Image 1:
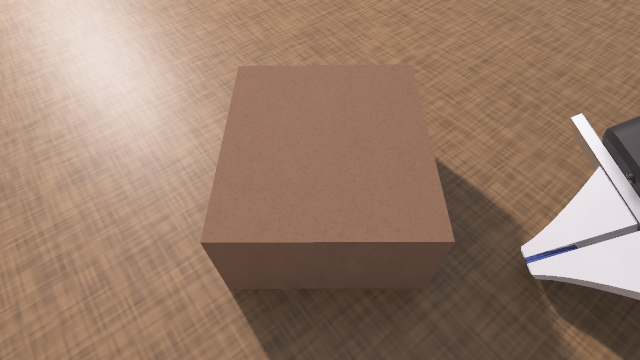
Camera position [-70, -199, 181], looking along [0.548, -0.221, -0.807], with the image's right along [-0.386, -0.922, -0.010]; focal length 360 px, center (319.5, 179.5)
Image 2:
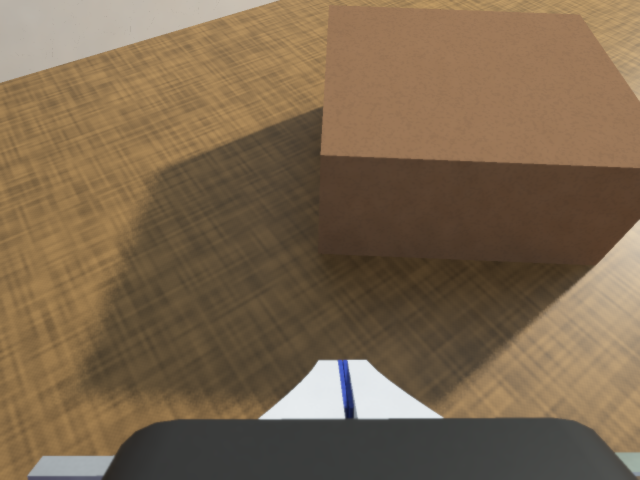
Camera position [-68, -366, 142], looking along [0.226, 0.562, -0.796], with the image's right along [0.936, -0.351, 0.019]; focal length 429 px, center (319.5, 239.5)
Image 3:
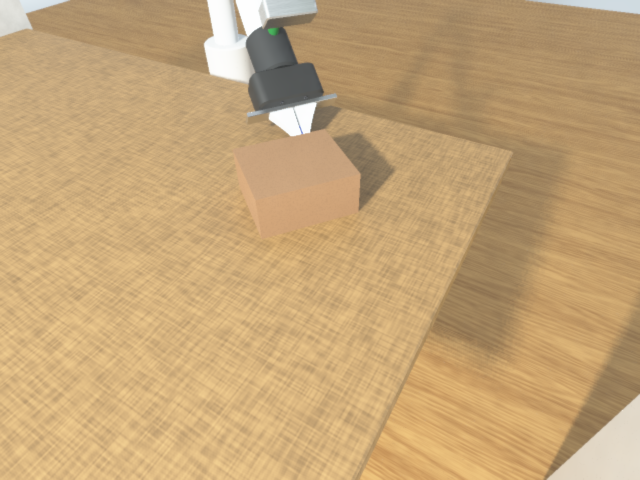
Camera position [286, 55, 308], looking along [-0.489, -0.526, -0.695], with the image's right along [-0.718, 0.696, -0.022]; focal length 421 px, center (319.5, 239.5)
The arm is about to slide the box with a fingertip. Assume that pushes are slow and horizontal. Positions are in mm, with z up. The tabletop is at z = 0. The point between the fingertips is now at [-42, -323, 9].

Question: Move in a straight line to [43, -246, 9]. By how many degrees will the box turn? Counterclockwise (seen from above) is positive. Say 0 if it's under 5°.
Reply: 0

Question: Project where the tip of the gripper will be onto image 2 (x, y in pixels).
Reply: [449, 155]

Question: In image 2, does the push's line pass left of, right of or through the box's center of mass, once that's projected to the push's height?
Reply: Through it
